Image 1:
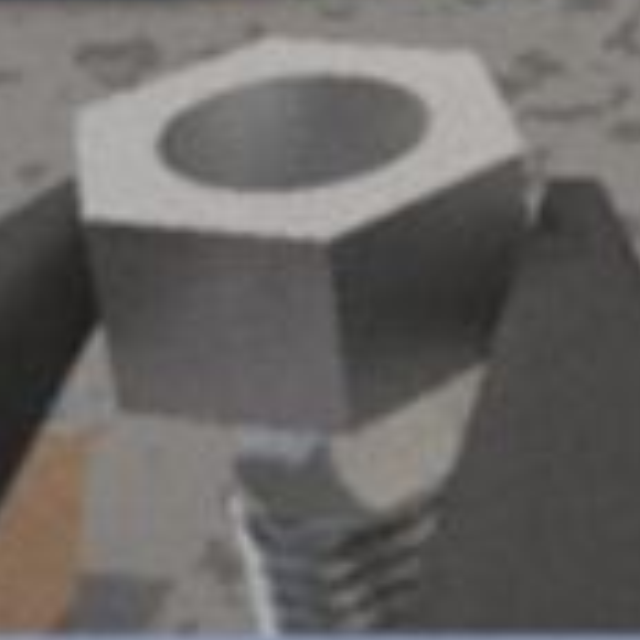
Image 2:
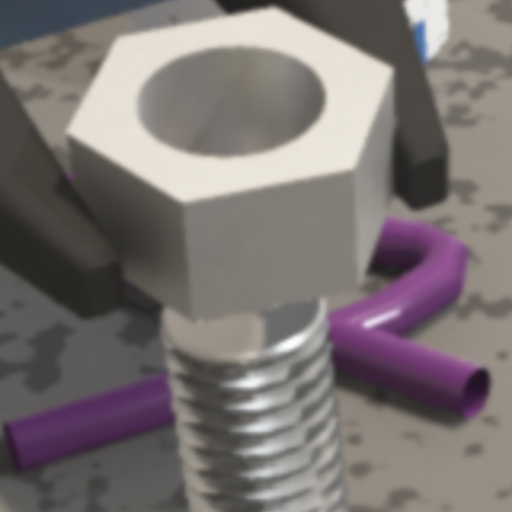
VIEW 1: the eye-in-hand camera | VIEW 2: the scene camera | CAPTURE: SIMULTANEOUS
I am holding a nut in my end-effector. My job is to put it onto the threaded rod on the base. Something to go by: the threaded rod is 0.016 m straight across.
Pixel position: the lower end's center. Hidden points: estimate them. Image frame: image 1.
x=319, y=317
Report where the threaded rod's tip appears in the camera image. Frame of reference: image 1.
x=344, y=443
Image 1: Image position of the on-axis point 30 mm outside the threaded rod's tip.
x=272, y=68
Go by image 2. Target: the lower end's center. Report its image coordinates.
x=239, y=221
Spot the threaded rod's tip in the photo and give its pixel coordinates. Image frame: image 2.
x=242, y=309
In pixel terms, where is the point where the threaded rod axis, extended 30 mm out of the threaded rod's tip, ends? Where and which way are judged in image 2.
x=205, y=21
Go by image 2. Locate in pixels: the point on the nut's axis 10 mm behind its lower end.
x=233, y=132
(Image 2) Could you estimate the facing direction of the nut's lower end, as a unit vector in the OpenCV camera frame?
[0.10, 0.82, 0.56]
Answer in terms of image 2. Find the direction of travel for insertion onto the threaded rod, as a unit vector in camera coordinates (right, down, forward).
[0.14, 0.89, 0.44]
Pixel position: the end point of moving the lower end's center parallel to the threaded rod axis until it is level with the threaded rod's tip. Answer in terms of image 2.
x=251, y=313
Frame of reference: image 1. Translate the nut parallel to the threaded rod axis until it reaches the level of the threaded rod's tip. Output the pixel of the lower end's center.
x=341, y=431
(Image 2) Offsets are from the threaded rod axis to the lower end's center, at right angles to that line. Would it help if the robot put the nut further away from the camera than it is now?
Yes
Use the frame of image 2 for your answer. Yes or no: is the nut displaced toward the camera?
Yes
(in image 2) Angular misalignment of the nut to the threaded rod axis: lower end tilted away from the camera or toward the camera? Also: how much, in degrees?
away, 8°
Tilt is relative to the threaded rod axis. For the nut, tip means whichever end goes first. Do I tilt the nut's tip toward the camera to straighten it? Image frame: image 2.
Yes.
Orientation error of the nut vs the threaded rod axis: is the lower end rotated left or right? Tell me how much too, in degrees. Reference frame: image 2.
left, 2°
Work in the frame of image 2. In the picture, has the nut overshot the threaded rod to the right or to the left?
It has overshot to the right.
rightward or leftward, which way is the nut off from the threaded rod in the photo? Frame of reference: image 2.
rightward
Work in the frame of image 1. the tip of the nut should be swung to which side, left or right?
right
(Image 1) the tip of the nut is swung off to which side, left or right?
left
